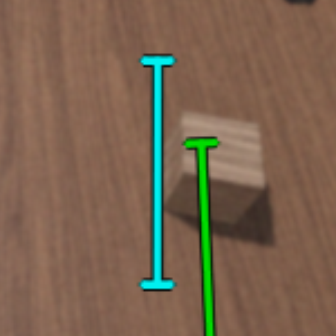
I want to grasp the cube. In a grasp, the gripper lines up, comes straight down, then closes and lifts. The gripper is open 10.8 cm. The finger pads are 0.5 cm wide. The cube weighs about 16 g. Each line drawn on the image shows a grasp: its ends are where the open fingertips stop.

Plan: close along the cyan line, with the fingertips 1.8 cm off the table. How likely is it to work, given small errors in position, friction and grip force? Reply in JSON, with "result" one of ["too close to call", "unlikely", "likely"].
{"result": "unlikely"}
